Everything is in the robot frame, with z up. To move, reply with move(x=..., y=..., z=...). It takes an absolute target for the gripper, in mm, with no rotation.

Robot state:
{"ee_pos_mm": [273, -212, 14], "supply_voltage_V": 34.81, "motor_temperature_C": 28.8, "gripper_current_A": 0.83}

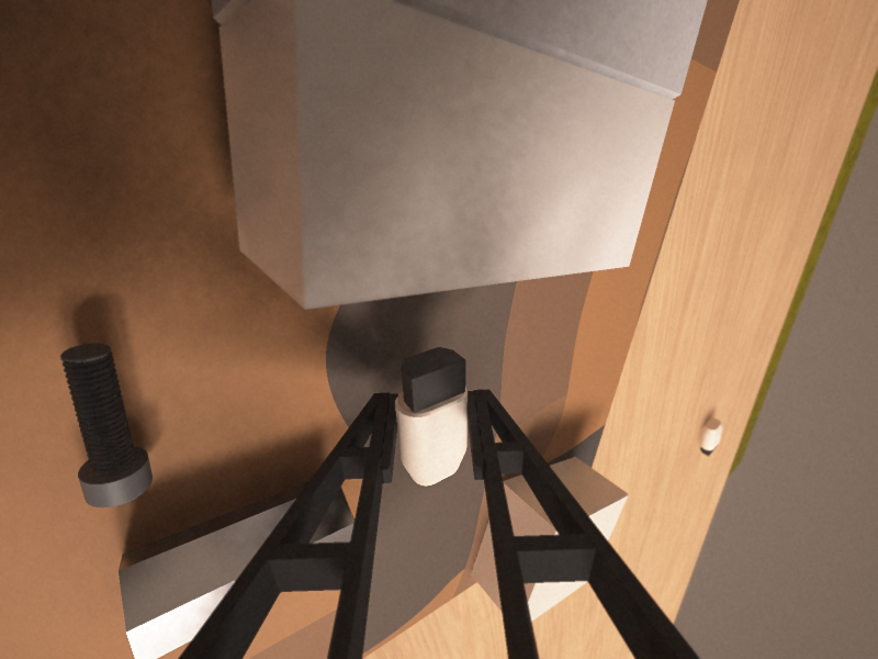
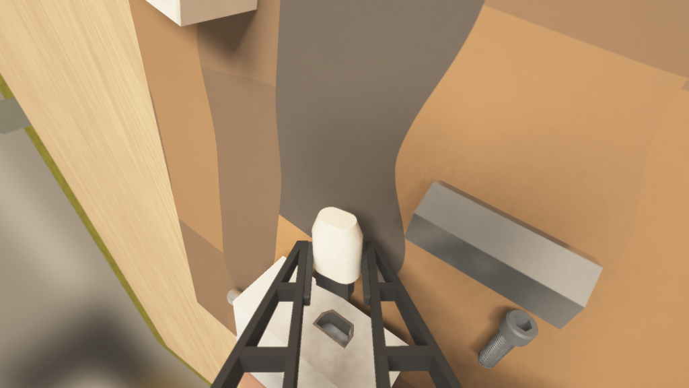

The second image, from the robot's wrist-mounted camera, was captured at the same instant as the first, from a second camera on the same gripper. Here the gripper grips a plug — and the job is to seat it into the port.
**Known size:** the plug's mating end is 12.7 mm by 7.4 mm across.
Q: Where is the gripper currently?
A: [273, -212, 14]
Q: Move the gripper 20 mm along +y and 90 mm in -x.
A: move(x=183, y=-192, z=14)
